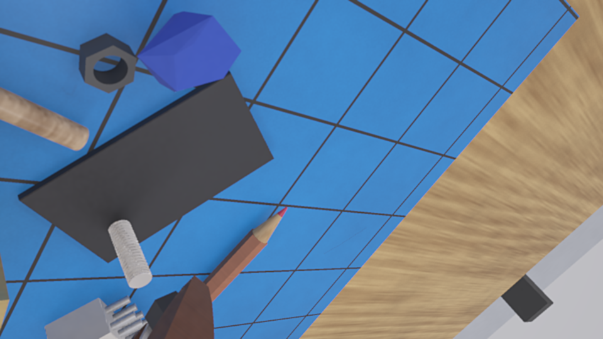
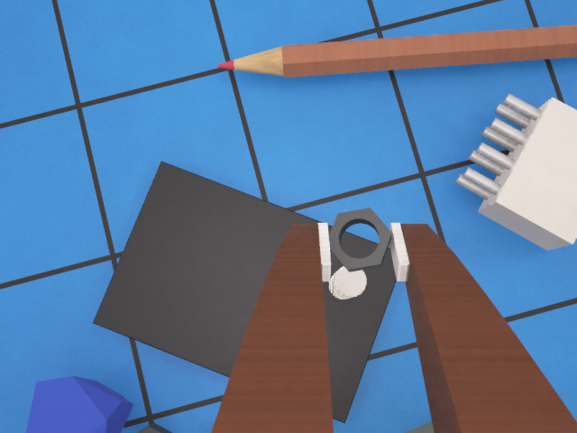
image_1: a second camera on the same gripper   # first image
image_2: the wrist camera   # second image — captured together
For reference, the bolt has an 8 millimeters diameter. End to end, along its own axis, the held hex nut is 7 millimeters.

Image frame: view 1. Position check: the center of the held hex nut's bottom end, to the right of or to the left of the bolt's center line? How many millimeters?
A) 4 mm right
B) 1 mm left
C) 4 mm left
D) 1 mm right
A
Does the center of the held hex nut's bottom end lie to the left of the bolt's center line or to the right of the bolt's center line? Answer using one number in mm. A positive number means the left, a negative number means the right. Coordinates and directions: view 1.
-4
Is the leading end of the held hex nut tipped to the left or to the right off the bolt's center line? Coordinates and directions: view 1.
Left
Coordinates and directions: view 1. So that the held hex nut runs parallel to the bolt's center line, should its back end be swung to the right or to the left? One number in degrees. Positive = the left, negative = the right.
8
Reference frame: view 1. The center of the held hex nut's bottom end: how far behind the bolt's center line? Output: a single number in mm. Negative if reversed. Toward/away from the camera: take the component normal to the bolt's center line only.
8
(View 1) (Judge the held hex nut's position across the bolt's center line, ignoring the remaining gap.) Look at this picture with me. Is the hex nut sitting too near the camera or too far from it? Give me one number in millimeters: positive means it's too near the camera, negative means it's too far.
-8 mm
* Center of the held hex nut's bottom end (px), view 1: x=165, y=307
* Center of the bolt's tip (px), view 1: x=140, y=281
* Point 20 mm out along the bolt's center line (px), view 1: x=160, y=332
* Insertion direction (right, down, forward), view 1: [-0.49, -0.65, 0.58]
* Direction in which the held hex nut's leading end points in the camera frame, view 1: [-0.60, -0.54, 0.58]
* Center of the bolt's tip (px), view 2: x=350, y=280
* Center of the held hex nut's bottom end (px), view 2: x=360, y=242
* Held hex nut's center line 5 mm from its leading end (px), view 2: x=359, y=239
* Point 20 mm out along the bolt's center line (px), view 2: x=359, y=275
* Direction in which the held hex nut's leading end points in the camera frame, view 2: [0.15, 0.17, 0.97]
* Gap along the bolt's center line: 8 mm
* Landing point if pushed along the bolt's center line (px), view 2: x=356, y=246
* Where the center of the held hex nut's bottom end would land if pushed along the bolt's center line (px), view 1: x=156, y=287
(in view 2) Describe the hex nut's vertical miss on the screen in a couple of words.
Too far up
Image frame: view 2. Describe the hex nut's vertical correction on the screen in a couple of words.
Move it down
